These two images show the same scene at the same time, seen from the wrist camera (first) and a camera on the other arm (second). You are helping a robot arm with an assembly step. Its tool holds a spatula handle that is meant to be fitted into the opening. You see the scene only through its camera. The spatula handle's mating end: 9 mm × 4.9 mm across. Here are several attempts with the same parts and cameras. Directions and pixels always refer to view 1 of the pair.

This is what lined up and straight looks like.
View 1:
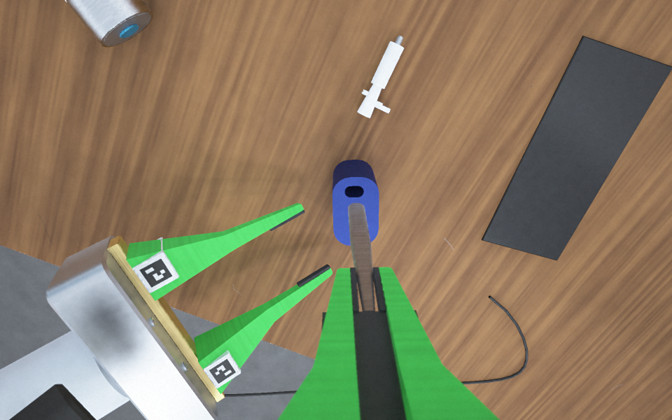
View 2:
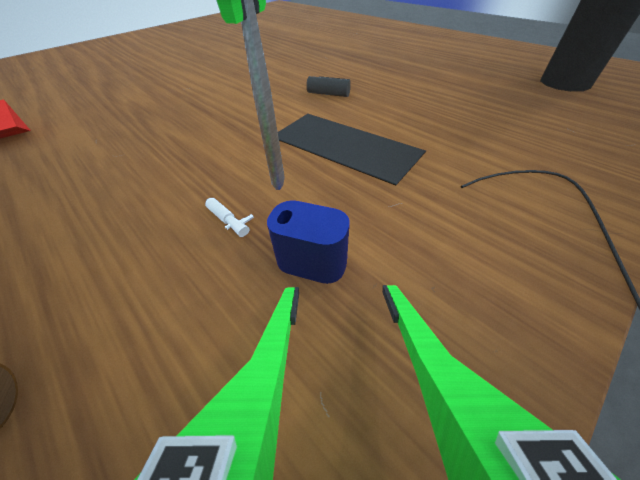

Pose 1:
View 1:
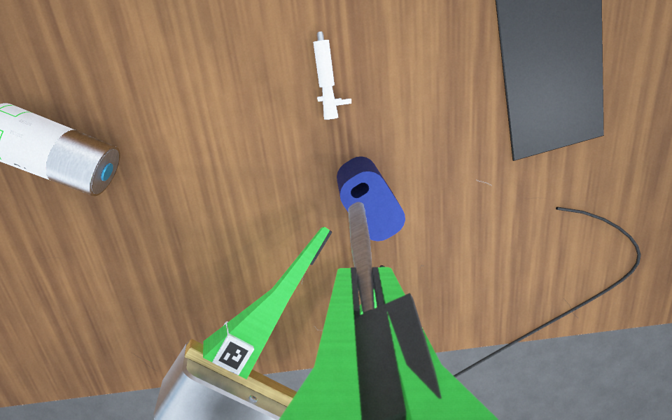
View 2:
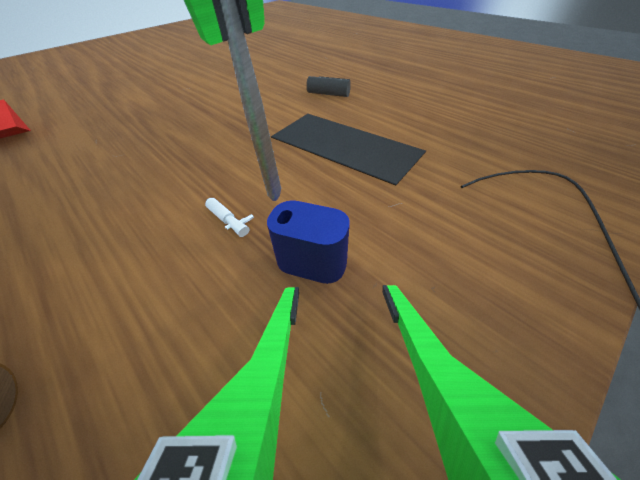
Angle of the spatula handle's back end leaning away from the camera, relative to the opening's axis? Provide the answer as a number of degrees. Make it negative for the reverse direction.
+1
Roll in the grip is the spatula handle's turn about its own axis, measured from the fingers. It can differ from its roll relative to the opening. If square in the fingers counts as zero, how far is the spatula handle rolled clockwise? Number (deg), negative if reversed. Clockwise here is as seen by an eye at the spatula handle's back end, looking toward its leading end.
-27
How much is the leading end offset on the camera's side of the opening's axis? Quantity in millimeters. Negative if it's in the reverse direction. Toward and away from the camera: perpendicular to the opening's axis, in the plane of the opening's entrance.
-1.1
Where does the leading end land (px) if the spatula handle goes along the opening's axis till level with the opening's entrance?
[352, 194]

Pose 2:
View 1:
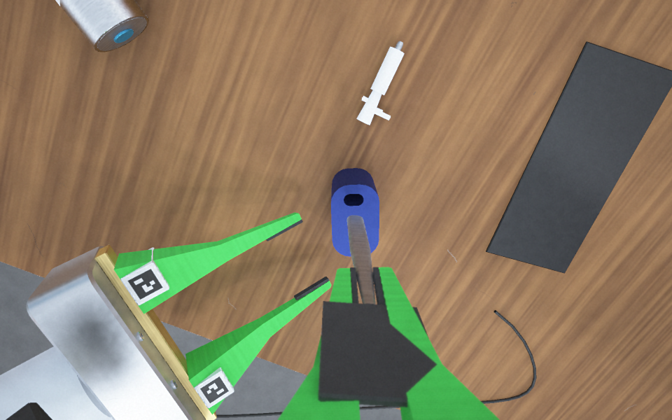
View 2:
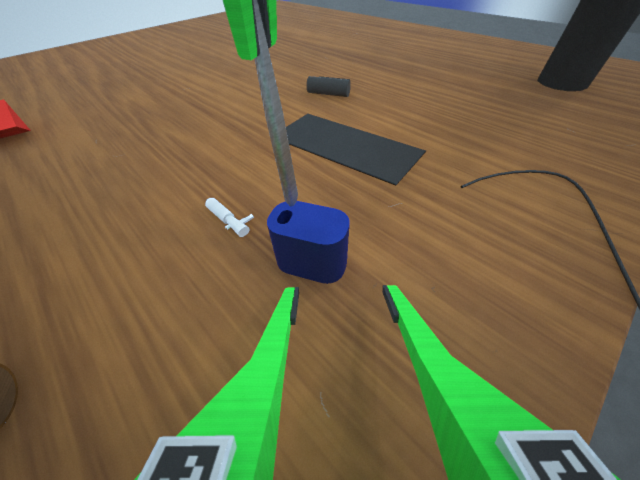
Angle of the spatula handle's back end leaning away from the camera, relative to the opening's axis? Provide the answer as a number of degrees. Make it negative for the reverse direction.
-3
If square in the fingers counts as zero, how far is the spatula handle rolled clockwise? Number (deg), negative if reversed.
+6
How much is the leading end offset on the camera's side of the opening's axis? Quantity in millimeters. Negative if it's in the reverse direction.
-6.3
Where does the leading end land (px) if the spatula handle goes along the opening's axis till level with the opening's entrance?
[353, 210]

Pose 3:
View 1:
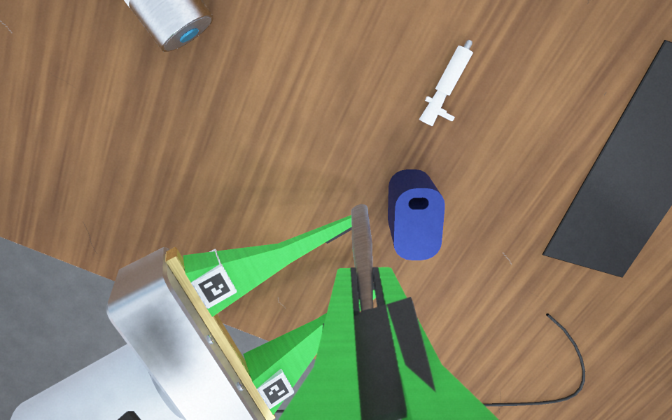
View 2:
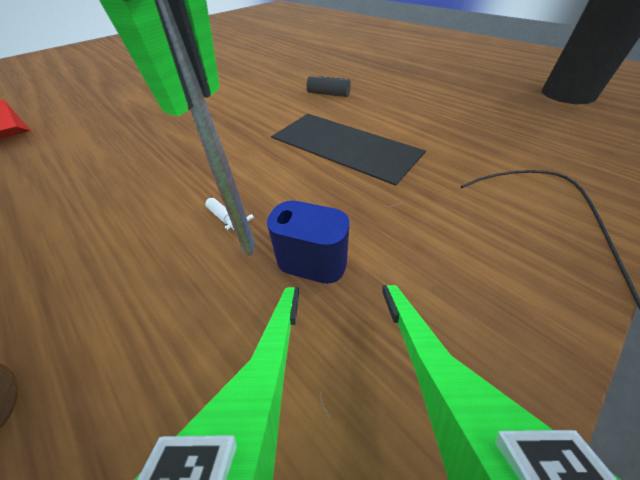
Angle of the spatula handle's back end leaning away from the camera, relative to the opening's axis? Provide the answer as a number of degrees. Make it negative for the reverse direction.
0
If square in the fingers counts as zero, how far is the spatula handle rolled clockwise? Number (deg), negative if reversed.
-20
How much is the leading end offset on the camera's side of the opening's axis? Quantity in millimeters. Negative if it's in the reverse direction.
+10.7
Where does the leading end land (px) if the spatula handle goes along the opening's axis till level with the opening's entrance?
[358, 201]
